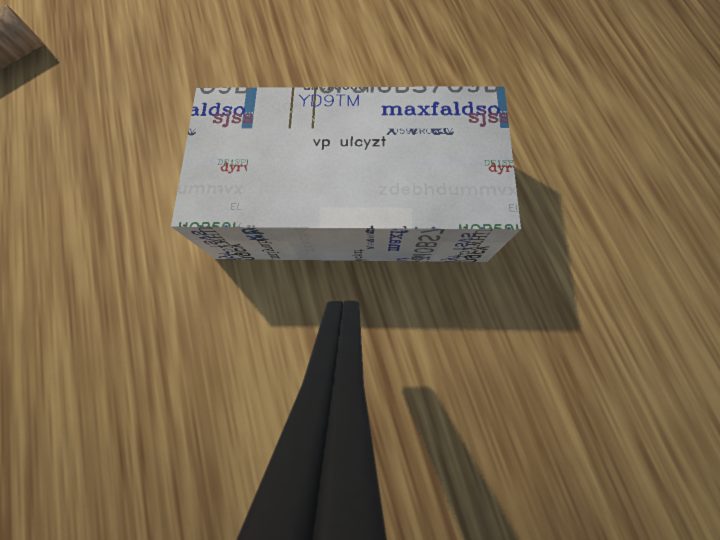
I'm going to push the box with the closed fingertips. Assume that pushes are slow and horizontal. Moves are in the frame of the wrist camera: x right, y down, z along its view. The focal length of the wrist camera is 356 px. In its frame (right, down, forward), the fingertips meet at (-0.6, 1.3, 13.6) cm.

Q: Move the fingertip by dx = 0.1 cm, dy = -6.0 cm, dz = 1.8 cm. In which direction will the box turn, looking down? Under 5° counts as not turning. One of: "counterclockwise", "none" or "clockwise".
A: none
